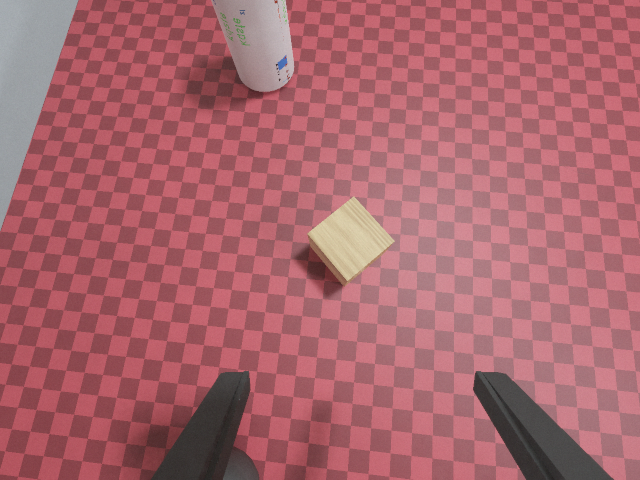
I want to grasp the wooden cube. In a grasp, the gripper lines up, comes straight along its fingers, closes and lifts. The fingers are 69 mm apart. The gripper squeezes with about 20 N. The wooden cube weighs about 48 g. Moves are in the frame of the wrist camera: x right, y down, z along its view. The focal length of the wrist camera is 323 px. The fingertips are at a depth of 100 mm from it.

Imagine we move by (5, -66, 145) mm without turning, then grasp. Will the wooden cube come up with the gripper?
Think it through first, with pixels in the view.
Open fingertips: (297, 210) and (388, 209)
Their height above the table: 28 mm
Way in: clear.
The fingers overlap it by 19 mm from their tips.
They meet a corner or a slope.
That's too steep for friction to hold.
Answer: No.

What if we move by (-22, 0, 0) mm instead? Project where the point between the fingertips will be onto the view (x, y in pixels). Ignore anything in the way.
(289, 379)

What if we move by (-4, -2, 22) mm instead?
(342, 348)

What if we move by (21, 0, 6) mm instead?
(421, 369)

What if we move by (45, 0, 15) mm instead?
(483, 361)
